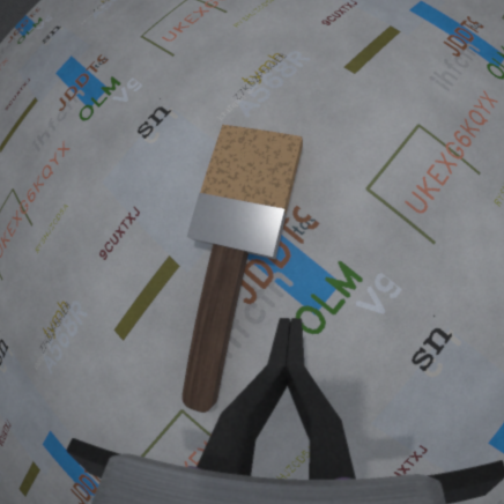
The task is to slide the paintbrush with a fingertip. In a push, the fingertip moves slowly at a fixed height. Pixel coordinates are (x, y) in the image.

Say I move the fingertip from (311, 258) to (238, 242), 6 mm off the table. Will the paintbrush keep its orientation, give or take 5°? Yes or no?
Yes
